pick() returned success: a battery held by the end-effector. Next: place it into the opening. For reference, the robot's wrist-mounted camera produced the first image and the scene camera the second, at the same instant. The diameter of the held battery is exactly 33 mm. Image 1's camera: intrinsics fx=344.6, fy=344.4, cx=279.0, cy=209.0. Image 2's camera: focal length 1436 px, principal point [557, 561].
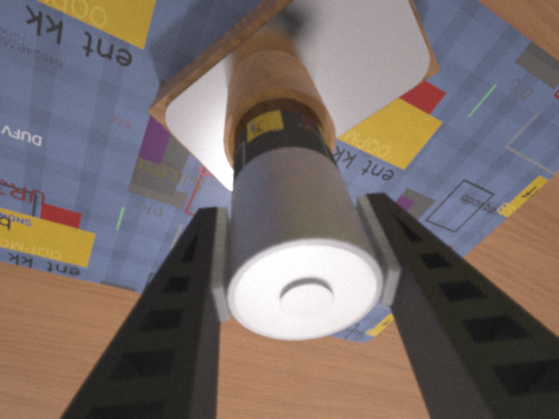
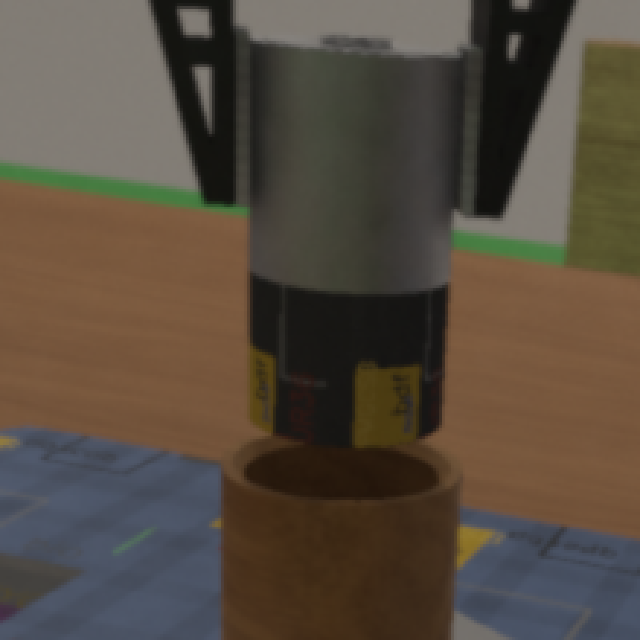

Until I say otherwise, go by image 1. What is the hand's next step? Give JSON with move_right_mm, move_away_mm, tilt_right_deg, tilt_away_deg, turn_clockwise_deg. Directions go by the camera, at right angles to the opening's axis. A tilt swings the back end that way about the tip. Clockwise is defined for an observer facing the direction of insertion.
{"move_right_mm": 0.3, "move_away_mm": 0.1, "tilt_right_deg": 0, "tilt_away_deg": 0, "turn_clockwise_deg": 0}
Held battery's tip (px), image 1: [281, 155]
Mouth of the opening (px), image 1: [280, 144]
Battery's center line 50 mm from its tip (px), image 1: [299, 259]
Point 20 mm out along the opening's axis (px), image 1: [285, 173]
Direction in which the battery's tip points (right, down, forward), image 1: [-0.08, -0.61, 0.79]
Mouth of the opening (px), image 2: [343, 462]
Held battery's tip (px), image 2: [345, 419]
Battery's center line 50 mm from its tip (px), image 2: [354, 117]
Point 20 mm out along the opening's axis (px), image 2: [346, 350]
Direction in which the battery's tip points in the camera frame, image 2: [-0.08, 0.92, 0.38]
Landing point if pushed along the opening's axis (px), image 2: [344, 462]
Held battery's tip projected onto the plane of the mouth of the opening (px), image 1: [279, 144]
